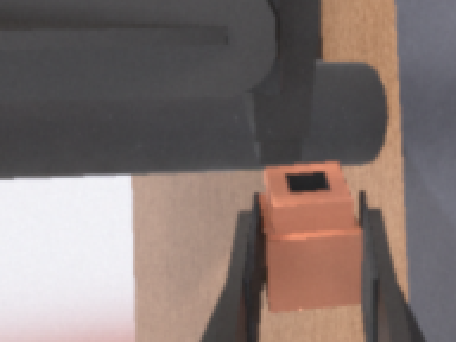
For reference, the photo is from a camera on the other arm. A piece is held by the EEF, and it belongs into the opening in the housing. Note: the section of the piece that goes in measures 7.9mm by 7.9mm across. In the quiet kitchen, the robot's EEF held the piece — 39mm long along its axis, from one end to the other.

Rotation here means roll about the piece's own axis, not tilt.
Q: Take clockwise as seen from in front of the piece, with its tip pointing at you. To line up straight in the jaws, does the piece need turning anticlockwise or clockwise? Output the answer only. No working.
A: Anticlockwise
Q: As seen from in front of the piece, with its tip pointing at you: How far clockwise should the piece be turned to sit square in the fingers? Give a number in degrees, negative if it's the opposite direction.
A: -22
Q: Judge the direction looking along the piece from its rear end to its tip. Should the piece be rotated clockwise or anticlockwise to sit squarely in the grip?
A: Clockwise
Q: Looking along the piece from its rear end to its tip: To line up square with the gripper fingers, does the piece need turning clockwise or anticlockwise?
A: Clockwise
